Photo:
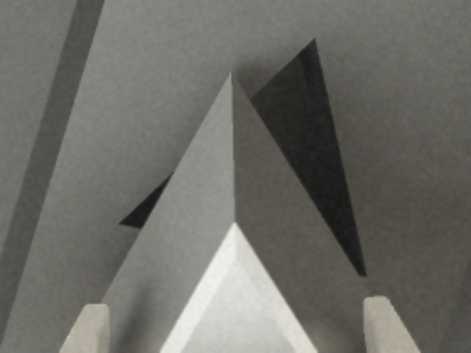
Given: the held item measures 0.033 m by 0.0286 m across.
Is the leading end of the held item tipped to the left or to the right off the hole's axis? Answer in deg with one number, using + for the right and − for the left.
+7

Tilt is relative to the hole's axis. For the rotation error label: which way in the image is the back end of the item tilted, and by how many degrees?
Left, 7°

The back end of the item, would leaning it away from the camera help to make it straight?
Yes

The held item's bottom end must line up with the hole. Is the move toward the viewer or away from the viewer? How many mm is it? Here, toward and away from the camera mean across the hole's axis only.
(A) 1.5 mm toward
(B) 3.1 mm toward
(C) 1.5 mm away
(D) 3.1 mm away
A

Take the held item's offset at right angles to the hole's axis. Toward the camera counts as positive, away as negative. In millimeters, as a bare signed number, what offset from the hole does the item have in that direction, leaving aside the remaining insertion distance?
-1.5

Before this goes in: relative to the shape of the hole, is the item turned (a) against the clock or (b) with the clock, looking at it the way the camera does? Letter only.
a

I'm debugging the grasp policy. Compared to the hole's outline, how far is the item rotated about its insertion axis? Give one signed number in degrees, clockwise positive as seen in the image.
-18°

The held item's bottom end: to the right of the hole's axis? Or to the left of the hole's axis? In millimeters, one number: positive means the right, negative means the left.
-5.5
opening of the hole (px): x=268, y=181
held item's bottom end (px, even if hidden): x=234, y=219
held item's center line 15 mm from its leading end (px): x=235, y=281
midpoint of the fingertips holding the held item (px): x=236, y=317
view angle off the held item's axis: 25°
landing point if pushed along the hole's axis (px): x=230, y=207
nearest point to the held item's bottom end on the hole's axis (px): x=273, y=192
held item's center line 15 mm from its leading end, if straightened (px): x=255, y=286
